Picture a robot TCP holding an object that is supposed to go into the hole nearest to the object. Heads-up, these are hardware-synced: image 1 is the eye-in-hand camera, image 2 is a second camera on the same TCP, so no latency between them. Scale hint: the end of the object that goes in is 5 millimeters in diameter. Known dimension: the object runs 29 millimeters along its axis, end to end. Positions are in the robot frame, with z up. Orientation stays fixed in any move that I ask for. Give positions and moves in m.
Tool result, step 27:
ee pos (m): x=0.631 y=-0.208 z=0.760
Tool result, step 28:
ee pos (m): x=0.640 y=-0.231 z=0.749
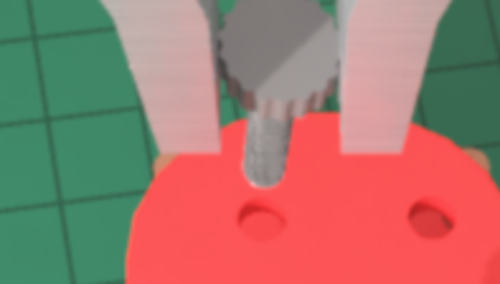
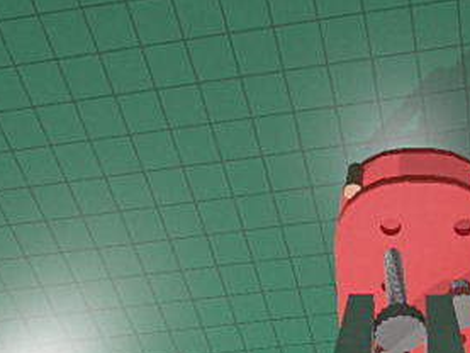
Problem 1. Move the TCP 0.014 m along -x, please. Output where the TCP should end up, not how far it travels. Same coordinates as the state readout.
x=0.626 y=-0.231 z=0.749
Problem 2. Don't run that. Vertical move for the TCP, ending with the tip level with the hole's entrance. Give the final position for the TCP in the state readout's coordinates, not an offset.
x=0.640 y=-0.231 z=0.736
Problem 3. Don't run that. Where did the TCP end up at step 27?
x=0.631 y=-0.208 z=0.760
